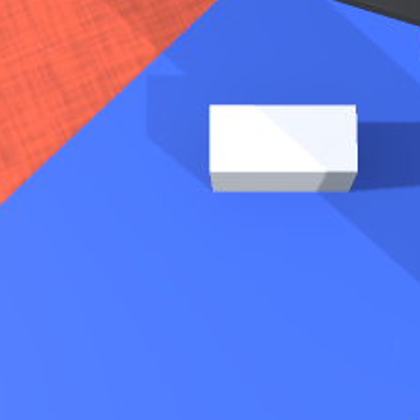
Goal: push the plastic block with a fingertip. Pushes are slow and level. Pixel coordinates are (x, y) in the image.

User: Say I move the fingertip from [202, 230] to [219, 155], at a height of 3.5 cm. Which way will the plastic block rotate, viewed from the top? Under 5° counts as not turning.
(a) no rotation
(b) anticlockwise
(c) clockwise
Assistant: c
